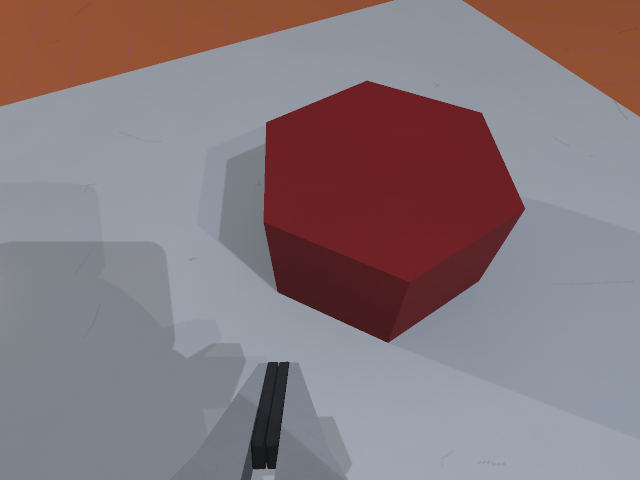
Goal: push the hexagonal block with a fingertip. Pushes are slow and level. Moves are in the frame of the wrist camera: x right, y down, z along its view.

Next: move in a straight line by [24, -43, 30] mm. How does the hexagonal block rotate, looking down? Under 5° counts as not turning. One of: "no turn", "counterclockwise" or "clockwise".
no turn
